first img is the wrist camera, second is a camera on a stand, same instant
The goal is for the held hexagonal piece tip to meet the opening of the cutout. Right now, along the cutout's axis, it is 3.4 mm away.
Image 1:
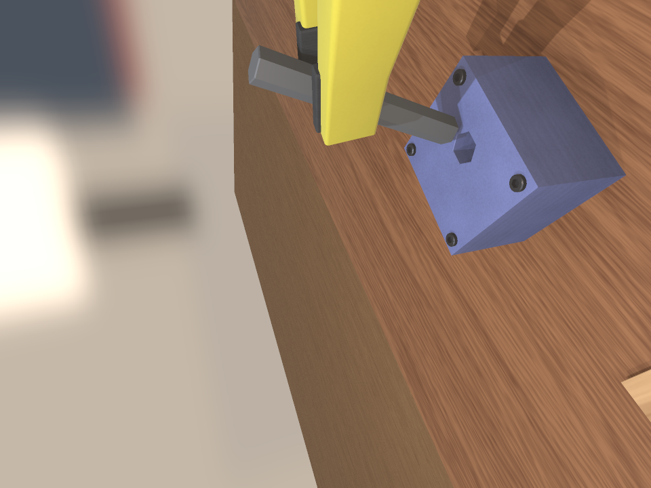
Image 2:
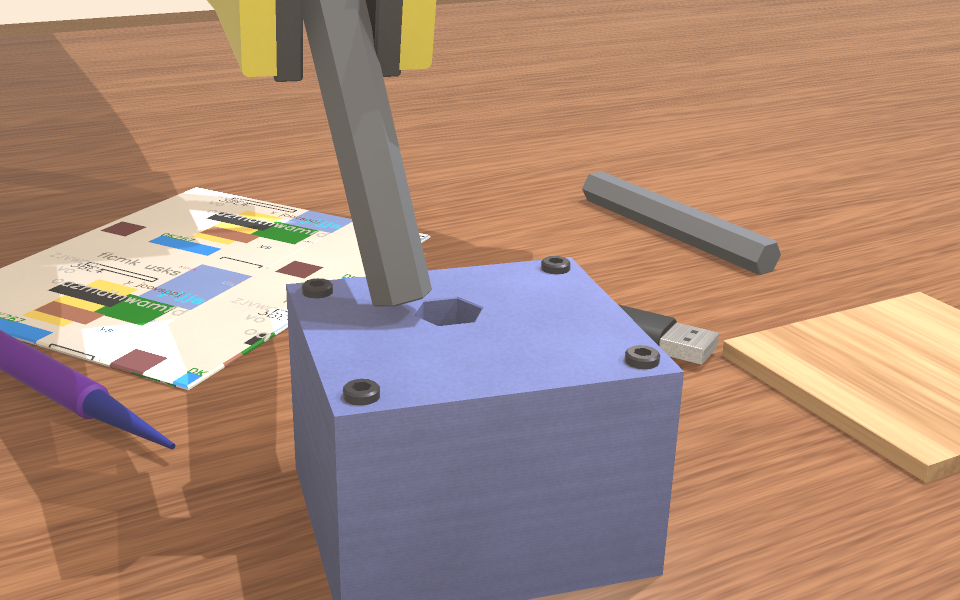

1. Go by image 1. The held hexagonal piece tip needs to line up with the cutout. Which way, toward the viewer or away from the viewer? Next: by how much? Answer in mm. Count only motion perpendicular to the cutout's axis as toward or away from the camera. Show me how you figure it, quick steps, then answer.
Image 1: tip at (448, 131), cutout at (463, 147)
Image 2: tip at (402, 298), cutout at (448, 310)
Let g be the gap along the axis, d the offset away from image 1's camera, and s the offset downward in image 1
s ≈ -7.1 mm
In image 1 it looks 5.9 mm out along the axis: 0.76 g + 0.64 d + 0.02 s = 5.9
In image 2 it looks 2.2 mm out along the axis: 0.91 g - 0.39 d - 0.16 s = 2.2
Solving: g = 3.5 mm, d = 5.3 mm
Answer: toward, 5.3 mm
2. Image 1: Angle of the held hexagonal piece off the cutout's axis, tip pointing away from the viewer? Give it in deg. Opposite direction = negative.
6
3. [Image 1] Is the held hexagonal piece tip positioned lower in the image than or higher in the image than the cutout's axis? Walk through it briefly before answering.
Tip at (448, 131), cutout at (463, 147)
Gap along the axis ≈ 3.4 mm
Pushed straight in, it lands at (455, 130)
Its miss has a component of 17.9 px toward the top of the picture
Scale that way ≈ 2.52 px/mm
Offset = 17.9 / 2.52 = 7.1 mm
Answer: higher
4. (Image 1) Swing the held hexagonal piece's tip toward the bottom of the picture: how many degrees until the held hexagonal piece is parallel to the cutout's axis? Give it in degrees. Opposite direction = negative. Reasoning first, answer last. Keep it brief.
Tip at (448, 131)
50 mm back along its center line: (345, 95)
If it were straight, that would be at (336, 138)
The difference has a component of 41.1 px toward the top of the picture
At about 2.92 px/mm, that's 41.1 / 2.92 = 14.1 mm
Its rear end leans asin(14.1 / 50) = 16° that way, so its tip points toward the bottom of the picture
Answer: -16
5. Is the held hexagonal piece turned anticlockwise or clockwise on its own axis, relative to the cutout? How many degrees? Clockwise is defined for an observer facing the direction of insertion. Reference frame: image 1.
0°
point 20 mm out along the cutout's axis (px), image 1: (422, 151)
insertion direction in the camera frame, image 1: [0.93, -0.16, 0.34]
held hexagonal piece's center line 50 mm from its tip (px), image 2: (340, 33)
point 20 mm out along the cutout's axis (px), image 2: (449, 212)
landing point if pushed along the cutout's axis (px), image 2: (403, 315)
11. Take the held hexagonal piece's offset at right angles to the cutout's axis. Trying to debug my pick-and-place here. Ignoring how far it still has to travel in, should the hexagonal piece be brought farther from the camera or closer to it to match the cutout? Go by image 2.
Farther
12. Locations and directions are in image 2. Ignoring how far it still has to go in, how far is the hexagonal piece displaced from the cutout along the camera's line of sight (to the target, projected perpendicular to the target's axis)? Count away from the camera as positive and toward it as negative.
-2.1 mm
